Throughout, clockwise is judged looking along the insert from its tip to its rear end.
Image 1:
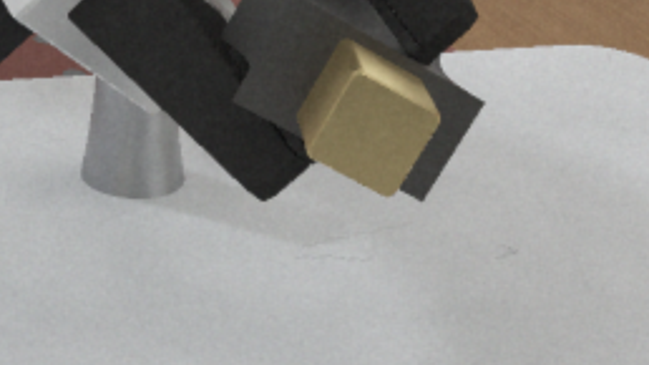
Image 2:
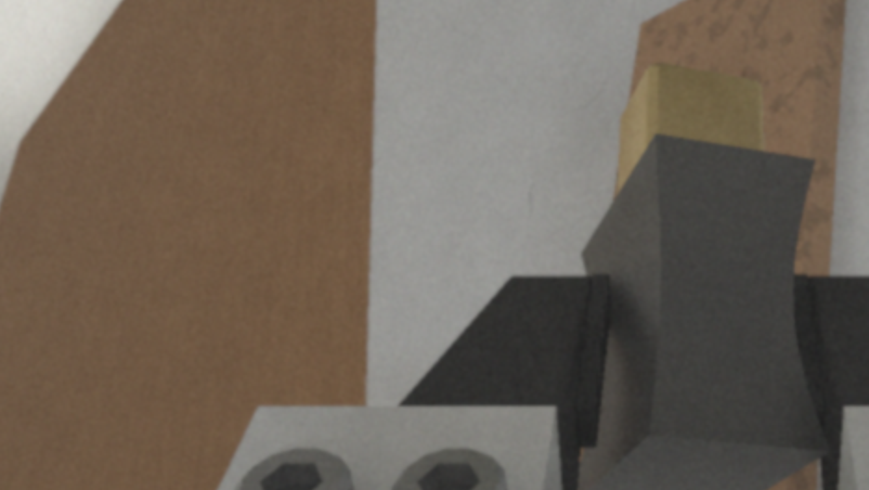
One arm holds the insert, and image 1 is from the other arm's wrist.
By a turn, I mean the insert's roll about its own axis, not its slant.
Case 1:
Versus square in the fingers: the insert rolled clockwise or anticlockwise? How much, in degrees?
18.5° anticlockwise
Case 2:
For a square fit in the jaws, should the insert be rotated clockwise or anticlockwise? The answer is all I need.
clockwise
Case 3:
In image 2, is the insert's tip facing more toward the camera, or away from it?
away
